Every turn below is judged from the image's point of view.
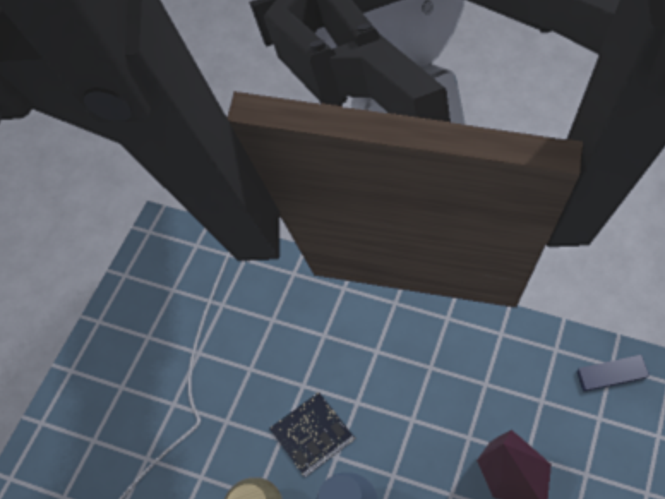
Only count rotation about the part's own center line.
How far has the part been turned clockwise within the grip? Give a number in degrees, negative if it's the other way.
12
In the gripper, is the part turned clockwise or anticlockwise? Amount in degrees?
12° clockwise
